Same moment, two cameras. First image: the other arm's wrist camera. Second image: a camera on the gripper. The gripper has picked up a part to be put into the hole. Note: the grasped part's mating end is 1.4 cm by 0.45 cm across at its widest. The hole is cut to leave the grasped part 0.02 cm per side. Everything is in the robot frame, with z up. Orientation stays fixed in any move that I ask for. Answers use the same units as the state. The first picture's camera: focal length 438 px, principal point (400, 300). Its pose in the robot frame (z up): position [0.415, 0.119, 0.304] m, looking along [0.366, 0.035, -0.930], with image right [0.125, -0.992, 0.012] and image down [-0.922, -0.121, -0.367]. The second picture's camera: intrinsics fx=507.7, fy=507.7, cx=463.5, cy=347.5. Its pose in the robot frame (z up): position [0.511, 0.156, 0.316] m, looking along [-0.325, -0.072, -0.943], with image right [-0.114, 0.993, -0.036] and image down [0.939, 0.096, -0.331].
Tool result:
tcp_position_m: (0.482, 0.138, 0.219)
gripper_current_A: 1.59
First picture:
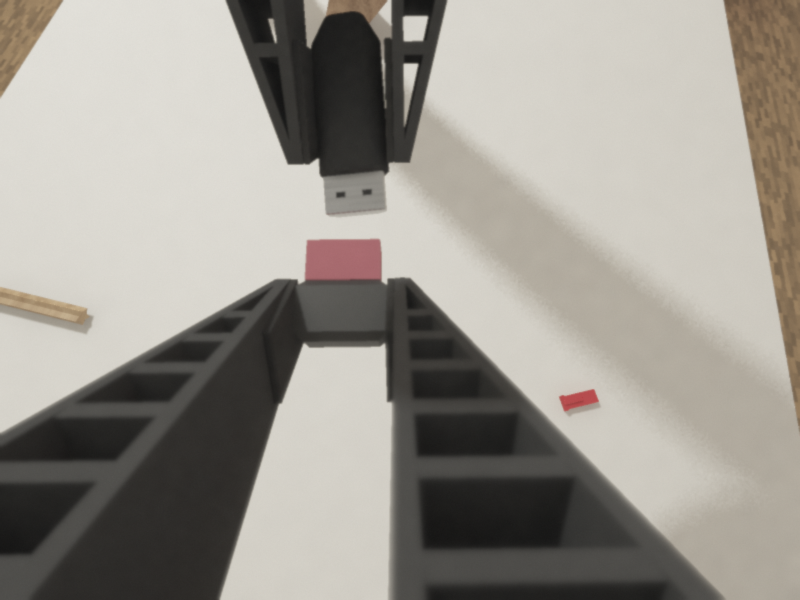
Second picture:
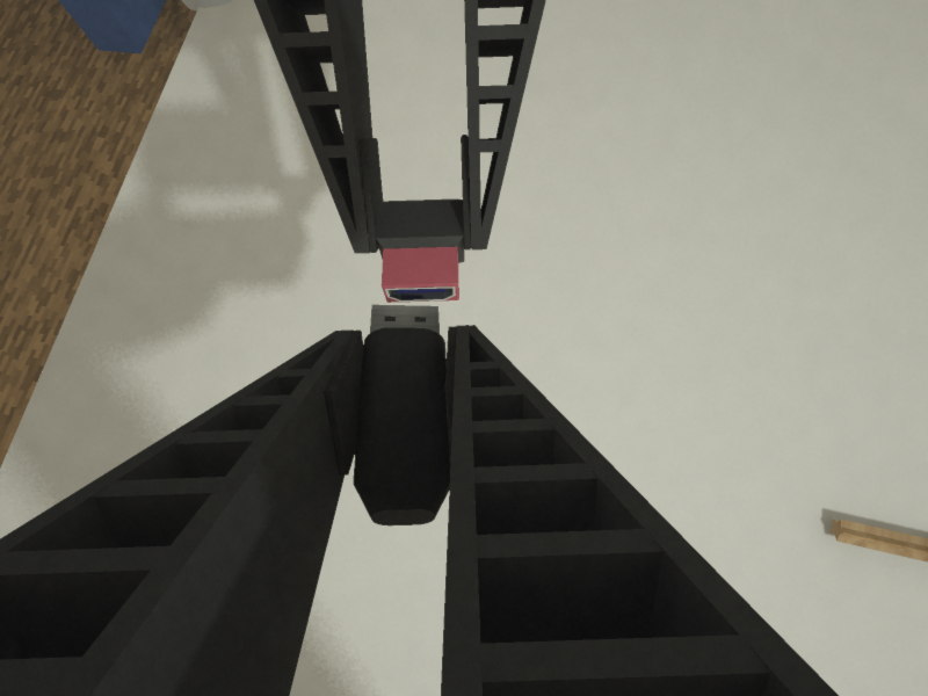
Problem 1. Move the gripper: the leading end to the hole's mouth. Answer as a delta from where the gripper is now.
(-0.006, 0.002, -0.004)
